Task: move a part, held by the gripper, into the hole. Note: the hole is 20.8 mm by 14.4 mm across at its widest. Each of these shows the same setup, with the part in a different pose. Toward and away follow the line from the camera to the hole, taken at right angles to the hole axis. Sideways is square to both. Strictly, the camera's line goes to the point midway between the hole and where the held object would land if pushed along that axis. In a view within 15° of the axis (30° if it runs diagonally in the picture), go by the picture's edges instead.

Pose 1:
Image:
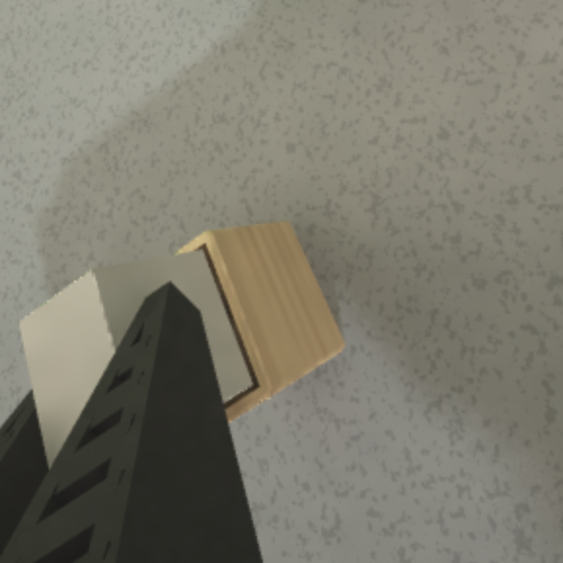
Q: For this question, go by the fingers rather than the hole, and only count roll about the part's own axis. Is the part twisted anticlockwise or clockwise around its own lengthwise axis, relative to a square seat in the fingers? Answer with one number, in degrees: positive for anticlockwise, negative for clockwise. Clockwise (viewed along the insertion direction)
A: 0

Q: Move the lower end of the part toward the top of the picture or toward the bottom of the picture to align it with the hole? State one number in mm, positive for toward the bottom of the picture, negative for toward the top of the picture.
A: 0.0

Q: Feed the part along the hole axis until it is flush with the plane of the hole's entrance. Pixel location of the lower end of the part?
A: [194, 335]

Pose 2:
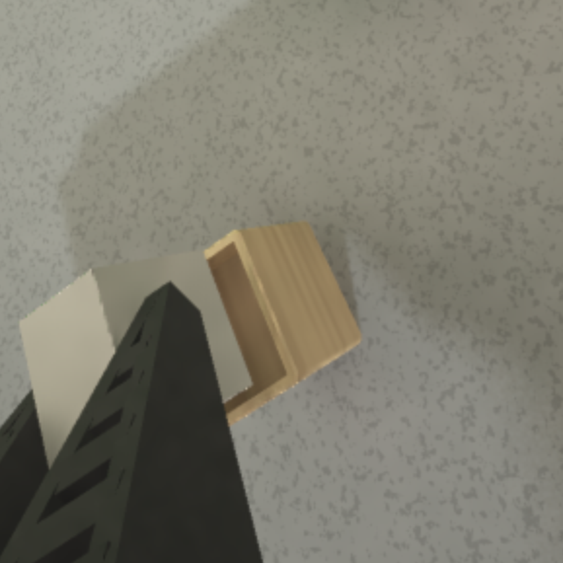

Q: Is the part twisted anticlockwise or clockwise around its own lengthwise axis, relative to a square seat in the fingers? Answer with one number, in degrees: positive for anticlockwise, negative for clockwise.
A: 0

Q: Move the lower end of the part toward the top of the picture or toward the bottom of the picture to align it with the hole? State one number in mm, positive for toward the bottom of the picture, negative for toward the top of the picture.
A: 0.5

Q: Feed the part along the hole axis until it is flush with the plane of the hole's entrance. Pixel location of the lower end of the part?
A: [224, 324]

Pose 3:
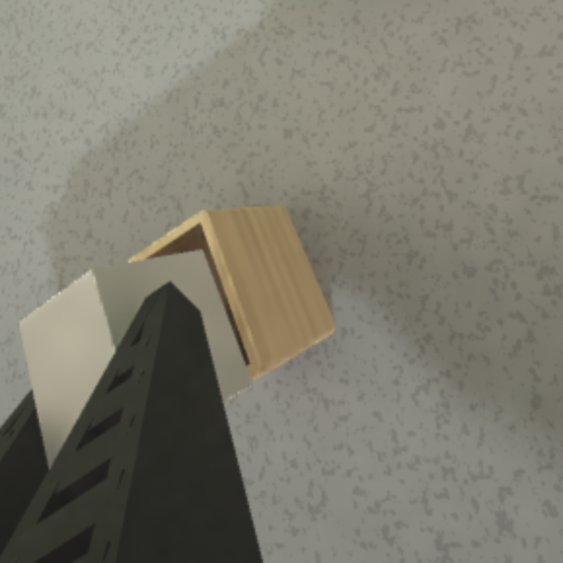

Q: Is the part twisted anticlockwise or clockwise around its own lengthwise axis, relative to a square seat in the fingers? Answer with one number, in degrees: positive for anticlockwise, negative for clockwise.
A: 0

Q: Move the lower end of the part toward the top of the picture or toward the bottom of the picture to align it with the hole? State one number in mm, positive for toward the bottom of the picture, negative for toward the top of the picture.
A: -3.3

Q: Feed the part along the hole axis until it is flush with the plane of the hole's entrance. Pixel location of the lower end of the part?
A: [194, 335]

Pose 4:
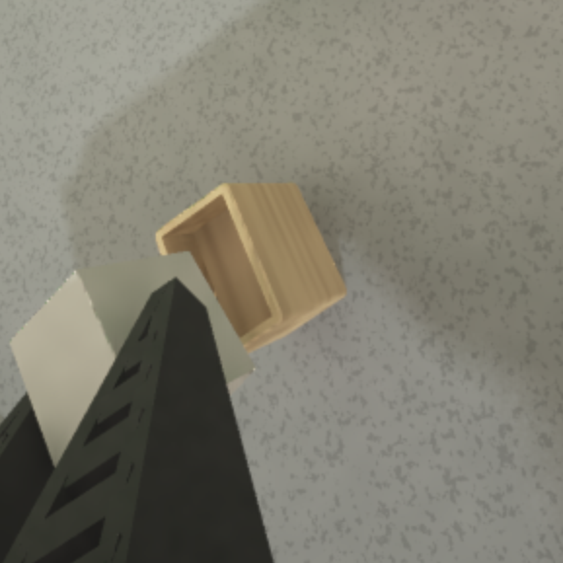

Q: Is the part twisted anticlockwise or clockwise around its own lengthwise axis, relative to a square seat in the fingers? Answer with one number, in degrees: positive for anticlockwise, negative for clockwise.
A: 11

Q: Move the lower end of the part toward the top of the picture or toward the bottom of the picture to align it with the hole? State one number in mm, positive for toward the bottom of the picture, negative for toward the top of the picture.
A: -7.6

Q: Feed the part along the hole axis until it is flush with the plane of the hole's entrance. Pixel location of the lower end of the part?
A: [225, 324]

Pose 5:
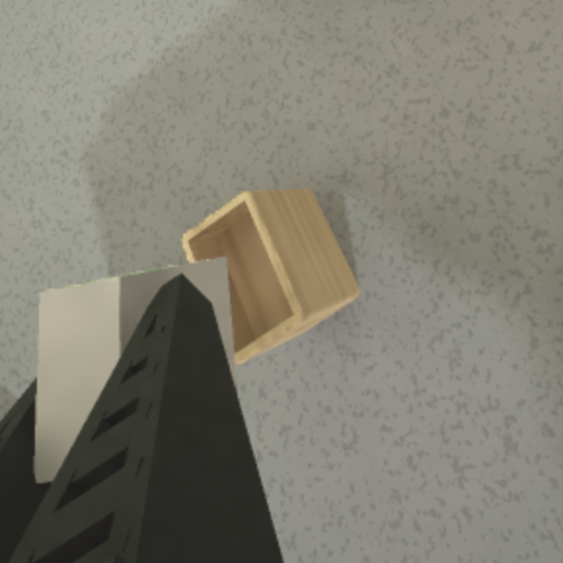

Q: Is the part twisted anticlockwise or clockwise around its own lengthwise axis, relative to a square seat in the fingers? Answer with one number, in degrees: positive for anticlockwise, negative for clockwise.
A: -21

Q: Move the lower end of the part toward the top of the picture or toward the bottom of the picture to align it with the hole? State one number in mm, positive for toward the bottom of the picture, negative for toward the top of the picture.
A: -6.3

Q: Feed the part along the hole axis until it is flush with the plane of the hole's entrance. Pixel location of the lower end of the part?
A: [256, 311]
